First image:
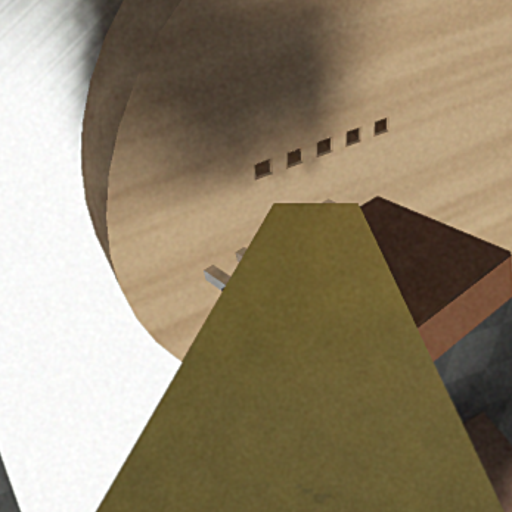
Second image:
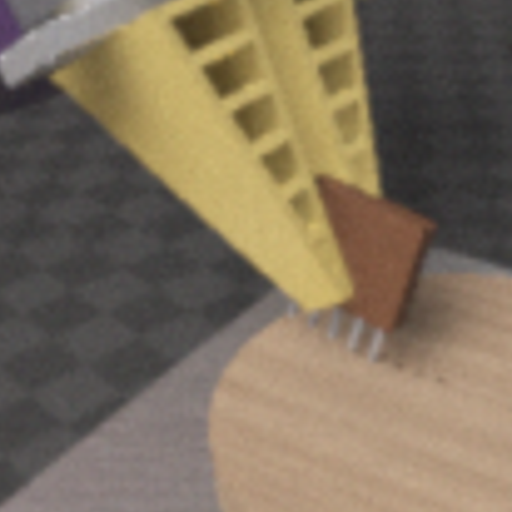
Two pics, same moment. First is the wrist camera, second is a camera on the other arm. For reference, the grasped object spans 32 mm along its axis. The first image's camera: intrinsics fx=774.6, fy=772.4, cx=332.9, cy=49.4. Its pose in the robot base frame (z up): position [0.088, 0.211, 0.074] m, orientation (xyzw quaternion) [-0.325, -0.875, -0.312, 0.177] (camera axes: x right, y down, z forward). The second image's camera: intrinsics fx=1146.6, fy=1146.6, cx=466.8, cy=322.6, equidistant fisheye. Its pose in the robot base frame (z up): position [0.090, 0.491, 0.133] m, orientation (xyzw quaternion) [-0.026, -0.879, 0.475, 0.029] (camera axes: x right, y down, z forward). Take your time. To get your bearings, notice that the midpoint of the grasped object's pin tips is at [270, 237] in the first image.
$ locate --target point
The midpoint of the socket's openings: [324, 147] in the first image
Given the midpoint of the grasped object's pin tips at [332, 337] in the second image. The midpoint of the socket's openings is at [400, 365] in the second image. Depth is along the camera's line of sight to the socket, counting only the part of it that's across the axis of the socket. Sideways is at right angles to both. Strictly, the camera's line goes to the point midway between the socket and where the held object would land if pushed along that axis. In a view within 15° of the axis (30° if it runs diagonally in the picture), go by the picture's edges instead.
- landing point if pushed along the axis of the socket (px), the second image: [333, 363]
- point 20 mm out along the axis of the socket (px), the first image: [402, 227]
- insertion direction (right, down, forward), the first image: [-0.51, -0.43, 0.74]
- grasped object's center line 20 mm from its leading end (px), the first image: [369, 291]

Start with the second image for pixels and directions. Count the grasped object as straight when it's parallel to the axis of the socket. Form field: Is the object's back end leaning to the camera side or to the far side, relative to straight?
The back end leans 6° to the far side.

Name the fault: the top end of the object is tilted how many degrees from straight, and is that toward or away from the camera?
6 degrees away from the camera
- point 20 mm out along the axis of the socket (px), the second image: [400, 283]

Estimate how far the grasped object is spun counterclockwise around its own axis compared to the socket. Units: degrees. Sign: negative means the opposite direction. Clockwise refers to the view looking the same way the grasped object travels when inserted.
0

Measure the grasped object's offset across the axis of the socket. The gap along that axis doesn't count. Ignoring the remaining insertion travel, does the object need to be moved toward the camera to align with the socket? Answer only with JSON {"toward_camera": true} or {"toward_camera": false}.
{"toward_camera": true}
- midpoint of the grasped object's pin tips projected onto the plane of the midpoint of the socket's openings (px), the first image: [250, 209]

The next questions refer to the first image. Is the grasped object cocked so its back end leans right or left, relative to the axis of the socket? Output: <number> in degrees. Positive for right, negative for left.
+17

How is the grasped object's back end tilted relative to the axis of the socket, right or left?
right

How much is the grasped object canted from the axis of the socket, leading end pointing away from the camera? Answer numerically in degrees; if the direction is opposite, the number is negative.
+7

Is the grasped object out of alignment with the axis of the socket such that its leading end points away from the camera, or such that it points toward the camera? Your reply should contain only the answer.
away
